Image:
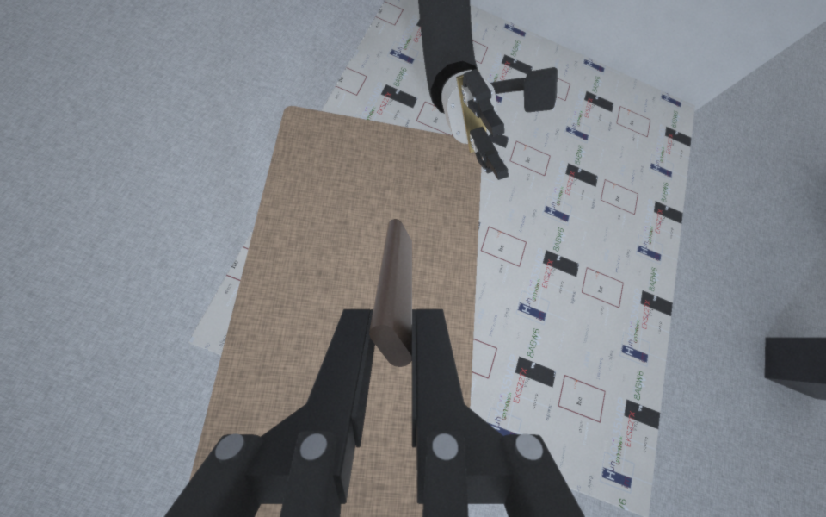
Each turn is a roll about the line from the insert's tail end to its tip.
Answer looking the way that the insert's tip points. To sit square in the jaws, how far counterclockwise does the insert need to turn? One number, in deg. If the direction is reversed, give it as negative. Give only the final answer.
-26
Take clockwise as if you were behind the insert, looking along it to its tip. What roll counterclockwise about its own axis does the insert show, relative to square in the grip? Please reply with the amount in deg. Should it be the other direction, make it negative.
26
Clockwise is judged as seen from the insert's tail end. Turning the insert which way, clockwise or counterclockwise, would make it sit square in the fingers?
Clockwise
